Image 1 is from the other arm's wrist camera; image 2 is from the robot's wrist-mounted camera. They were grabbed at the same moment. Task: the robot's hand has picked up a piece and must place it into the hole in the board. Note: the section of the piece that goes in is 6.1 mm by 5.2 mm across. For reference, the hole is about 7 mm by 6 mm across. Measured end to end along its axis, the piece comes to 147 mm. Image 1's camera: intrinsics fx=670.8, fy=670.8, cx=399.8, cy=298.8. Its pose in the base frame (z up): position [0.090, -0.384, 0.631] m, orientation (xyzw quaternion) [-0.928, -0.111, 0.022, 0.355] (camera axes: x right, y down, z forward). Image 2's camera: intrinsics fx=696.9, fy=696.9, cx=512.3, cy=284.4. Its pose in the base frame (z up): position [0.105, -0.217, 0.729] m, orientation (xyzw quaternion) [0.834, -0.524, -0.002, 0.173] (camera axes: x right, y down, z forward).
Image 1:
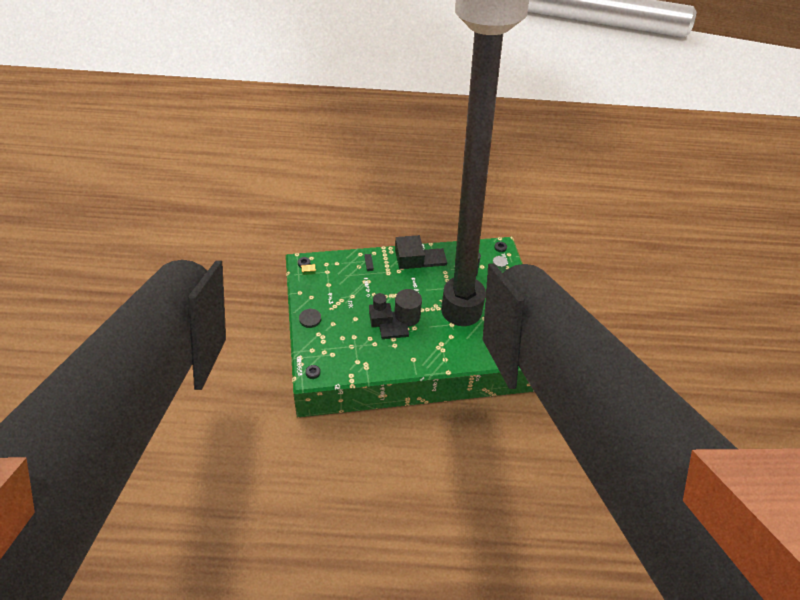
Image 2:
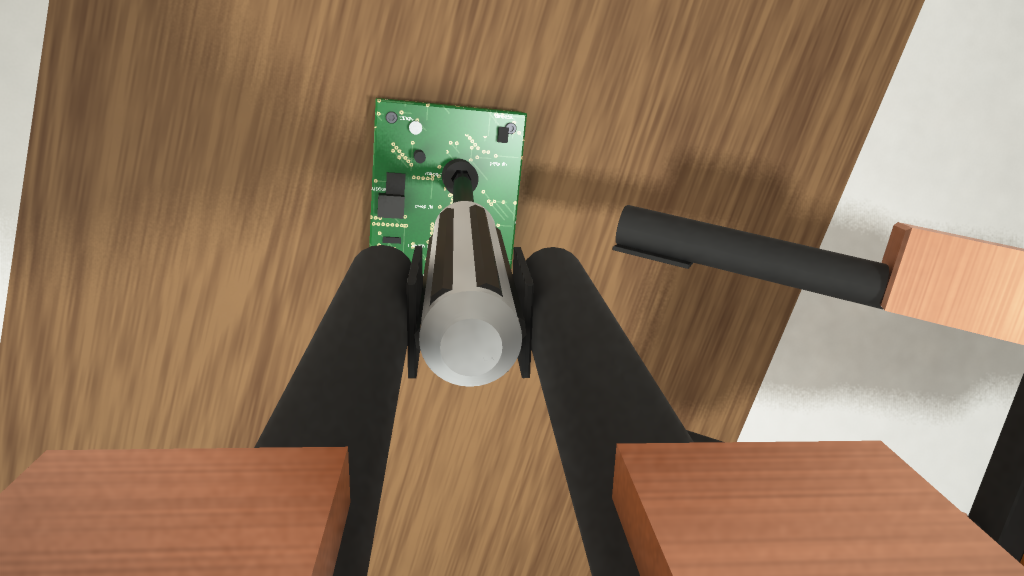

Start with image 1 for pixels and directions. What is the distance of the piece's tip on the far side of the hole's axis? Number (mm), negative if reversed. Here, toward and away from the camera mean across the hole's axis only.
0
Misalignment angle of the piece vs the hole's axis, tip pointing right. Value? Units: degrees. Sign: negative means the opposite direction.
+3
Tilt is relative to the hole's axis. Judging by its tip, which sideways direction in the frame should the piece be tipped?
Left
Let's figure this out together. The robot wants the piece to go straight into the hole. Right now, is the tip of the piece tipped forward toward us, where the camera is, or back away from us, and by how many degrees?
Forward toward us, 5 degrees.
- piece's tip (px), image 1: (463, 291)
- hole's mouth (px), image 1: (464, 291)
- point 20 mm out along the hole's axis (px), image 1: (473, 238)
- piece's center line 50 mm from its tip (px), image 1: (479, 128)
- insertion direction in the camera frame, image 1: [-0.04, 0.66, 0.75]
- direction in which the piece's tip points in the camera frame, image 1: [-0.01, 0.73, 0.68]
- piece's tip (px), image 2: (462, 180)
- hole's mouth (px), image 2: (461, 179)
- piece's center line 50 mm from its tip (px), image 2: (463, 209)
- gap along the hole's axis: 0 mm
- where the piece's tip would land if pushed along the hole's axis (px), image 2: (462, 180)
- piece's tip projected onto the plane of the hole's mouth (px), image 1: (463, 292)
